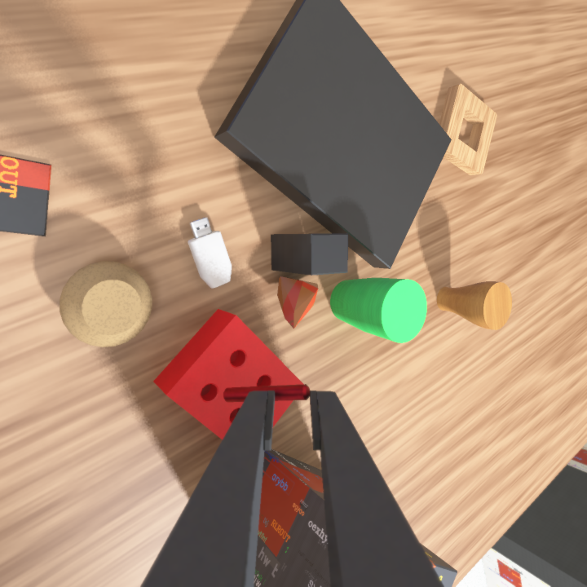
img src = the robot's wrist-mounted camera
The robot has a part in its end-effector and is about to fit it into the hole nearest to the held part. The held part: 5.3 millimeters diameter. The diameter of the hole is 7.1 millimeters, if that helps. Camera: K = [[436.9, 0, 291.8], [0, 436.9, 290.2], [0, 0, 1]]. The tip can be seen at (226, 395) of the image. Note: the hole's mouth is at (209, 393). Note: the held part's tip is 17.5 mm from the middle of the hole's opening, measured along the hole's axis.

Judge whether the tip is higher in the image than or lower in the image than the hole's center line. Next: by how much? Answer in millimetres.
5 mm higher
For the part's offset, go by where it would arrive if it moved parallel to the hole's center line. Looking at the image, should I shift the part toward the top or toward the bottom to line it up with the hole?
Shift it toward the bottom of the image.
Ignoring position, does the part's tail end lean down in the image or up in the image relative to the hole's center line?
Up
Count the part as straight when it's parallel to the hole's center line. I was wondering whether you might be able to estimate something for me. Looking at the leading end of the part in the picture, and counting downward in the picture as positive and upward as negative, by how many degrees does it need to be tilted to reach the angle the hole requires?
-10°
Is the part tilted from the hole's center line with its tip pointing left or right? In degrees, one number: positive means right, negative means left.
-33
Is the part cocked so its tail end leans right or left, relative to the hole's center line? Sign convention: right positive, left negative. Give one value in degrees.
33
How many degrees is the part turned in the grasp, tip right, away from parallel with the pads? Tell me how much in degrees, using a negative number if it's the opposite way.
-64
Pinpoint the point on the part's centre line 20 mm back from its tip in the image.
(273, 393)
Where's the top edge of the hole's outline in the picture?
(209, 384)
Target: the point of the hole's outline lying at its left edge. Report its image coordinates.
(201, 394)
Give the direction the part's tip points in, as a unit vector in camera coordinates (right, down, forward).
[-0.90, 0.13, 0.42]
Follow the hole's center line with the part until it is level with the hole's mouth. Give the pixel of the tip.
(208, 381)
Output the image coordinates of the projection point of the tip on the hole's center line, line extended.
(227, 407)
